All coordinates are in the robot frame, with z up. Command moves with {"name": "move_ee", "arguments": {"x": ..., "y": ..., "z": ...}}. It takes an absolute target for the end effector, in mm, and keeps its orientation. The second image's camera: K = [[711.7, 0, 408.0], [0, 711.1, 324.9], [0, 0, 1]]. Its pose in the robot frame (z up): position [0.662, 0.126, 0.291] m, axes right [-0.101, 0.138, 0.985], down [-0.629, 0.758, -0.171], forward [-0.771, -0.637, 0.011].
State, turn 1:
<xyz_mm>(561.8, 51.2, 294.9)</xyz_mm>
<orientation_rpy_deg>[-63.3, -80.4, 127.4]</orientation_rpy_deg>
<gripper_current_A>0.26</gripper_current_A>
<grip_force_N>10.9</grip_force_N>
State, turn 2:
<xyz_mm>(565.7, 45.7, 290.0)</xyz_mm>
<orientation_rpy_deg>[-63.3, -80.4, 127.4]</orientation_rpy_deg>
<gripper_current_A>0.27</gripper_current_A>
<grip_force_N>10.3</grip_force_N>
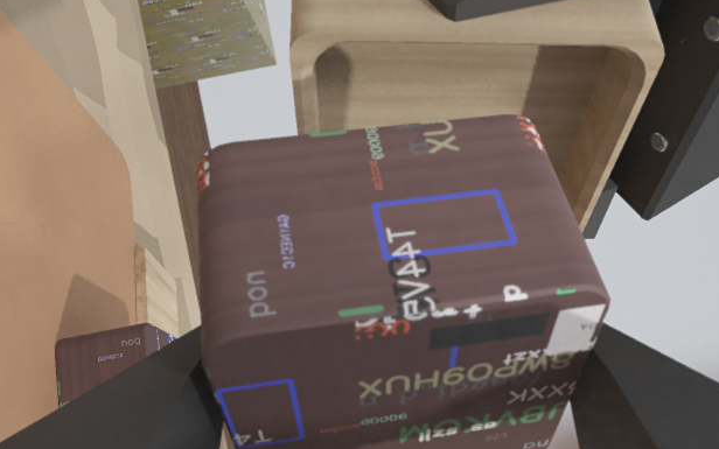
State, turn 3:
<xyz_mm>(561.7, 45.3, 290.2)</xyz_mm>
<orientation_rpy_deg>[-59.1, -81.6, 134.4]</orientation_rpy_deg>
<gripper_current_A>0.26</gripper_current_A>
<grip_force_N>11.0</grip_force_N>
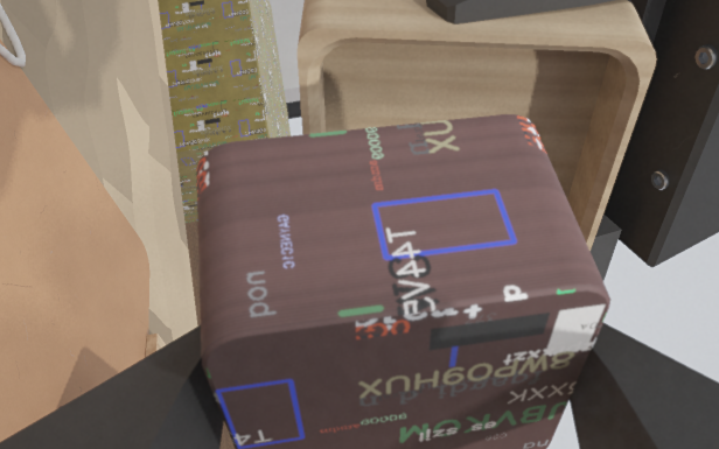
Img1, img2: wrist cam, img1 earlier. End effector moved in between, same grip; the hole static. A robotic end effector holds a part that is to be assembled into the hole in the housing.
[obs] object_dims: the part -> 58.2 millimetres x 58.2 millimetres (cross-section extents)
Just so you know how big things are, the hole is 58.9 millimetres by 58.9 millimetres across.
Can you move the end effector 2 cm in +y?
{"name": "move_ee", "arguments": {"x": 561.7, "y": 65.3, "z": 290.2}}
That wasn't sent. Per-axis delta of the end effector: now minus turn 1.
(-0.1, -5.9, -4.7)
